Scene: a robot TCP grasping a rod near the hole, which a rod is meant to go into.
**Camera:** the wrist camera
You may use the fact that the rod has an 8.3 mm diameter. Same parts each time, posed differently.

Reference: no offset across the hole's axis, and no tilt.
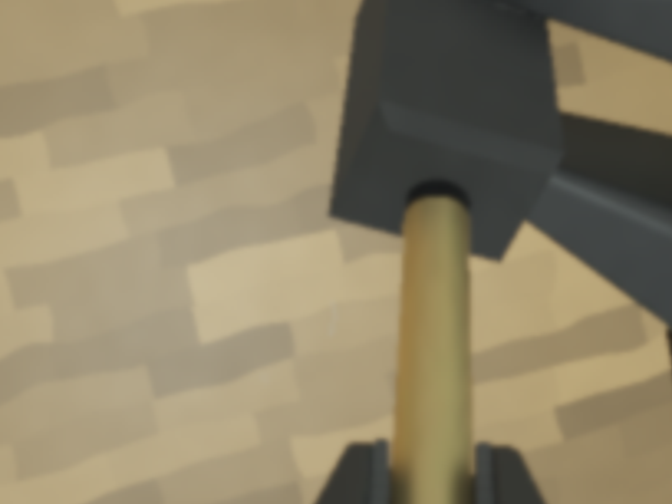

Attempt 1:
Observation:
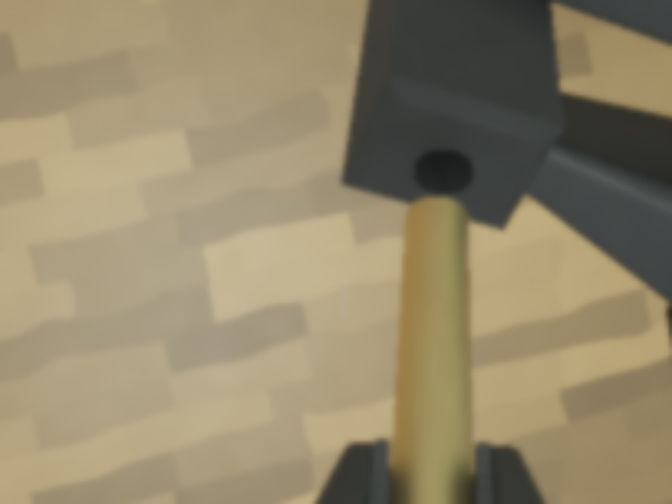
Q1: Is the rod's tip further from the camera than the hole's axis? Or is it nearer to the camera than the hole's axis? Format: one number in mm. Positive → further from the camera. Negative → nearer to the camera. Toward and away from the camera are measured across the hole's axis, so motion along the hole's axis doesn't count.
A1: -2.4
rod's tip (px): [436, 220]
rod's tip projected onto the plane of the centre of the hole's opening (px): [439, 159]

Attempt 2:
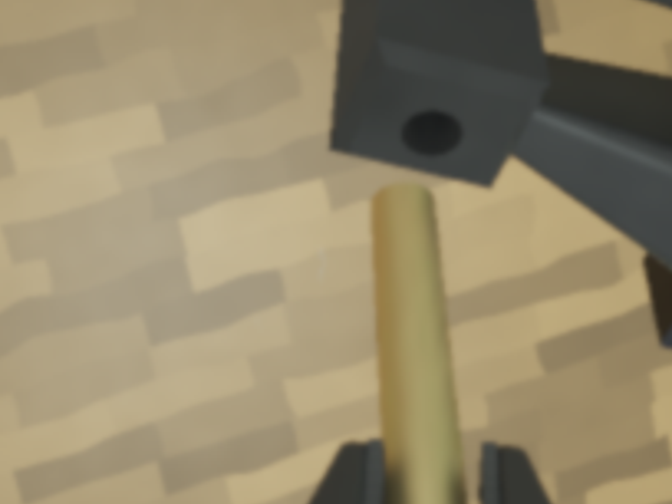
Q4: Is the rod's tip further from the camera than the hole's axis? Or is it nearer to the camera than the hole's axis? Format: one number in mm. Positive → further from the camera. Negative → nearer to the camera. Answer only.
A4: -2.3
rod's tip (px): [402, 203]
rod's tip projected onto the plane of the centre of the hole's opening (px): [403, 122]

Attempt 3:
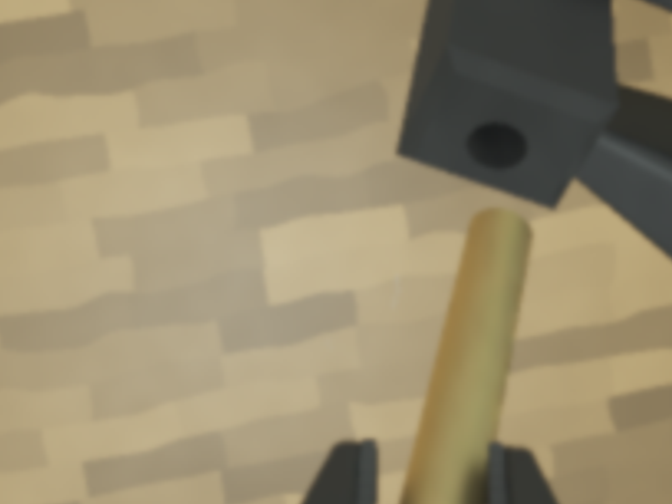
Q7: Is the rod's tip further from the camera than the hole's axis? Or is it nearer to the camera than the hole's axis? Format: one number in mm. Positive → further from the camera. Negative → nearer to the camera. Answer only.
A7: 0.3
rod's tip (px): [500, 232]
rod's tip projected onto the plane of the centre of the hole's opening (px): [507, 148]

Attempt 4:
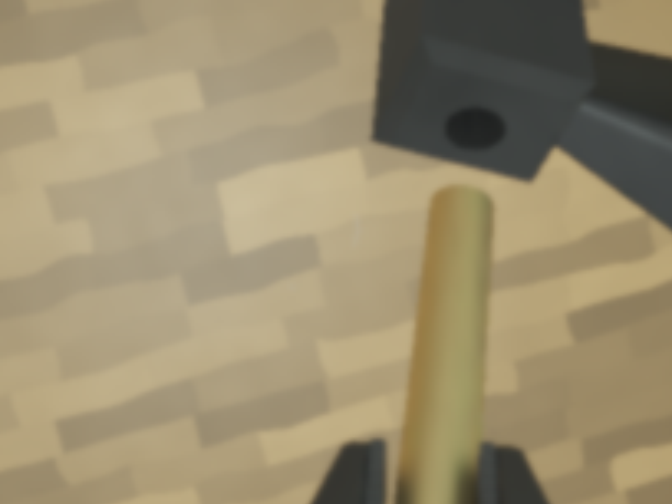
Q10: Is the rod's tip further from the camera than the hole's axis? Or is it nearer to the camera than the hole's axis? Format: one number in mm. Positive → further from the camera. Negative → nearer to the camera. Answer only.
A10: -2.2
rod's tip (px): [462, 206]
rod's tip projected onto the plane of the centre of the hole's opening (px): [461, 118]

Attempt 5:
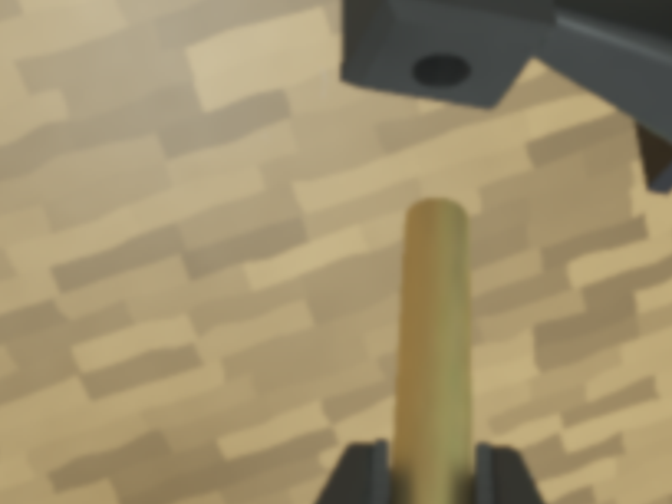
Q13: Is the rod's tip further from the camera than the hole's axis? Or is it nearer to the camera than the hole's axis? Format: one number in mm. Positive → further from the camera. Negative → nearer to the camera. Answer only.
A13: -1.0
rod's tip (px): [436, 220]
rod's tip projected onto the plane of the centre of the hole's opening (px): [430, 68]

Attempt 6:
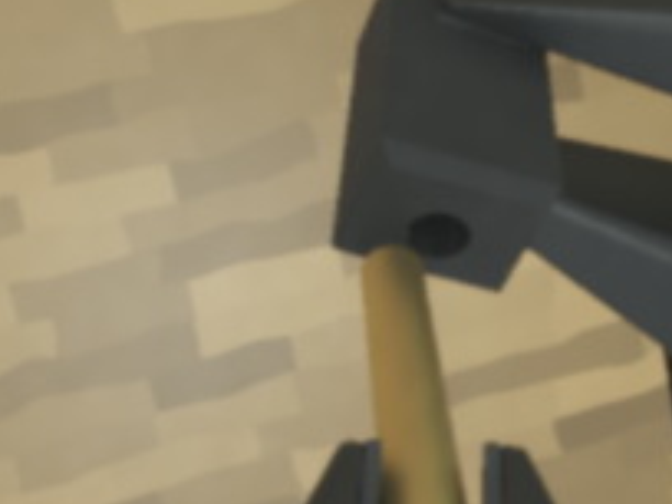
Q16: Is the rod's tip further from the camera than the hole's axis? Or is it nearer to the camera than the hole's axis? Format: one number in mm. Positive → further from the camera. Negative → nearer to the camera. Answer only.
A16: 2.8
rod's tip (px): [392, 272]
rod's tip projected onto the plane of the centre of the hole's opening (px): [393, 248]
